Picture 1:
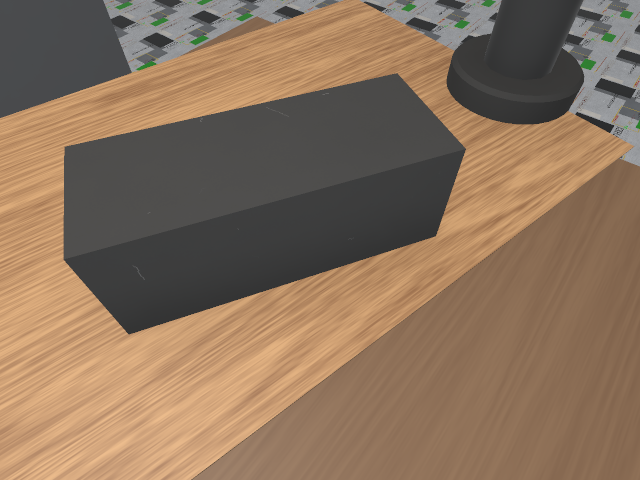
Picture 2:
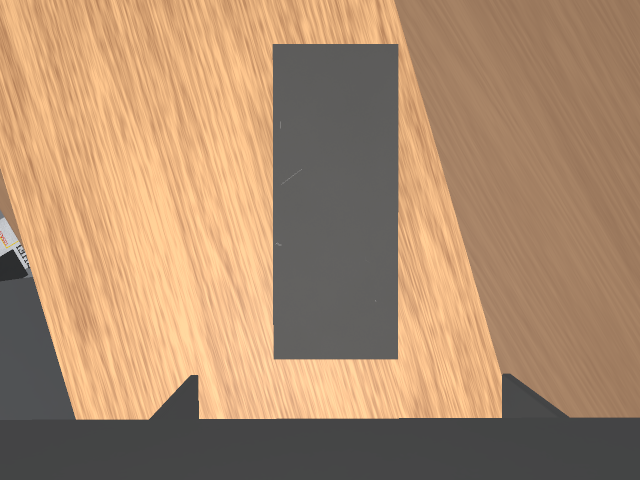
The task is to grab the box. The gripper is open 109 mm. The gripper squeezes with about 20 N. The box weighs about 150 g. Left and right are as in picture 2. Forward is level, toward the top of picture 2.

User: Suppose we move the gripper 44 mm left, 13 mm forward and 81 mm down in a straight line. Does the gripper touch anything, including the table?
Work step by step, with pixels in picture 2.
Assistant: Path of the gripper's tip: (350, 405) to (262, 319)
Height above the table: 115 mm to 34 mm
After 65 mm, a finger hits the box at (389, 359).
Answer: Yes.
